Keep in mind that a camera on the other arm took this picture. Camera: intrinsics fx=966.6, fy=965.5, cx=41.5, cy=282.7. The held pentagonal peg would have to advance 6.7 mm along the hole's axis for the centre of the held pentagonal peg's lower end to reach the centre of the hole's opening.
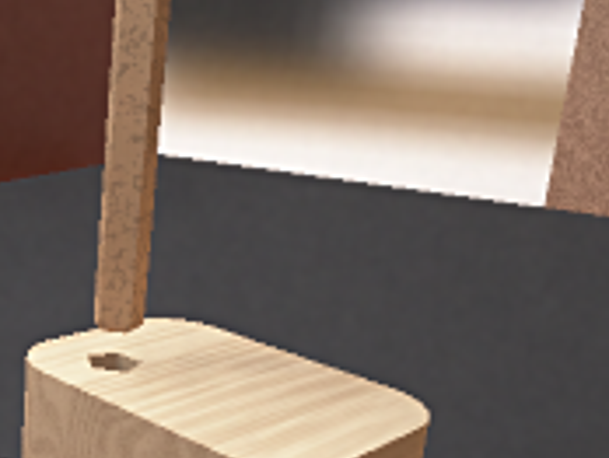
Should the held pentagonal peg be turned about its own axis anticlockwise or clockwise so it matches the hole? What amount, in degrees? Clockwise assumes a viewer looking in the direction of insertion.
Hard to tell from this view: somewhere between 6° clockwise and 26° anticlockwise. A closer look or another angle would help.
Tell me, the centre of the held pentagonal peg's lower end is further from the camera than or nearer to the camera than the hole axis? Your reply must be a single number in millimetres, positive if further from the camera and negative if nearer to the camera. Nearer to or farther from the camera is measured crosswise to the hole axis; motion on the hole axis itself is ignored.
0
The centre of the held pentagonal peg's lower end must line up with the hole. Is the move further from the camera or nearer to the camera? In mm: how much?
0 mm
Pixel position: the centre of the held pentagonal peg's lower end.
[117, 326]
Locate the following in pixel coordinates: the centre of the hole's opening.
[113, 362]
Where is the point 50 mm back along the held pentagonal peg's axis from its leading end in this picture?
[138, 43]
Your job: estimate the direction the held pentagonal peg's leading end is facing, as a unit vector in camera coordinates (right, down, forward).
[-0.05, 0.96, 0.27]
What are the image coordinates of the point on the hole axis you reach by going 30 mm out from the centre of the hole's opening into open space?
[125, 200]
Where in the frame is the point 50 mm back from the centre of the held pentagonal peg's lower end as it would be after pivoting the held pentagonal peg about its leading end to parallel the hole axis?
[138, 43]
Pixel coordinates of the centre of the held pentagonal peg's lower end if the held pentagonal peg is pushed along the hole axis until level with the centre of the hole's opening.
[114, 361]
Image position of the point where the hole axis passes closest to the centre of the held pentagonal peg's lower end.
[116, 327]
